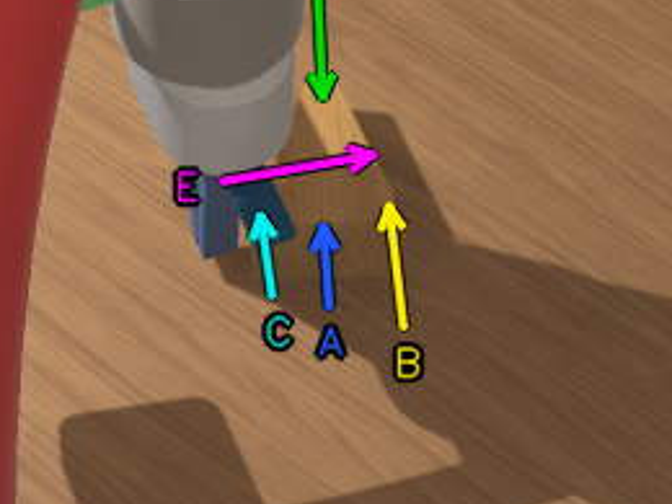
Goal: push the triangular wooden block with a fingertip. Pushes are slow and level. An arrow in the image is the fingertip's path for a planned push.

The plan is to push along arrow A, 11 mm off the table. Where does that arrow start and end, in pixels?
From [329, 306] to [323, 227]

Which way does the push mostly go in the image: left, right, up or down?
up

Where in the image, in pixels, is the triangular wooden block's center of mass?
[323, 190]

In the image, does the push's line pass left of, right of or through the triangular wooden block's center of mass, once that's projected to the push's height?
Through it

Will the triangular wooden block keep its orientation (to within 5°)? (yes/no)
yes
